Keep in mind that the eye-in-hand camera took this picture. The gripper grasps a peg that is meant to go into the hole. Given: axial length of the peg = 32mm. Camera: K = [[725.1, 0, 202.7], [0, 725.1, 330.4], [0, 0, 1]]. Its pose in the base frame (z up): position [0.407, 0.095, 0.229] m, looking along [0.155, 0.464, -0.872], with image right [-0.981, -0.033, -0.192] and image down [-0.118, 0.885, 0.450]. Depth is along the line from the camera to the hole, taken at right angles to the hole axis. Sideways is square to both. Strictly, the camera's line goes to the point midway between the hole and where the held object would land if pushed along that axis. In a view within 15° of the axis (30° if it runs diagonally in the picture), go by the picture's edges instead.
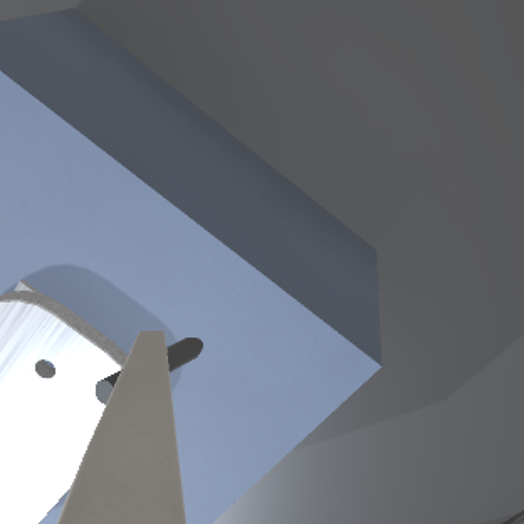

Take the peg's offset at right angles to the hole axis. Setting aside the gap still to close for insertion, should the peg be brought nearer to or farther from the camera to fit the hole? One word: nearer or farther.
farther

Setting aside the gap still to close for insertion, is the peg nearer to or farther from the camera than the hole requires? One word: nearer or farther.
nearer

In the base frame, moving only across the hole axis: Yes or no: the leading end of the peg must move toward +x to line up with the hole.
Yes

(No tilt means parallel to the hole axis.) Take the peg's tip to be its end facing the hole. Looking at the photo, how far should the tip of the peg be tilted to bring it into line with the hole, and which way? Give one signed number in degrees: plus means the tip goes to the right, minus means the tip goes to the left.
-21°

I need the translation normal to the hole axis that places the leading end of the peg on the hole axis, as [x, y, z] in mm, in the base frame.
[40.2, 18.3, 0.0]

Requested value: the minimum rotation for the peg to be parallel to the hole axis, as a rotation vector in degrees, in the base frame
[-8, -20, 0]

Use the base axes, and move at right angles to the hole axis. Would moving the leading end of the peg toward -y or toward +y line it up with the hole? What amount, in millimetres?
+y, 18 mm

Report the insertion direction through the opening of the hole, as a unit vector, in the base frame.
[0.00, 0.00, -1.00]

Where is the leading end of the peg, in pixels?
(197, 344)

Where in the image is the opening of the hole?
(45, 369)

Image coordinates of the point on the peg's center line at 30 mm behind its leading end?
(111, 389)

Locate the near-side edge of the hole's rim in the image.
(49, 361)

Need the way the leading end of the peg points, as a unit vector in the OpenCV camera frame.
[0.51, -0.25, 0.83]

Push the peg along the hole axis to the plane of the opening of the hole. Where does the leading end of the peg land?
(206, 322)

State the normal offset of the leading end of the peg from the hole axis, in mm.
44 mm
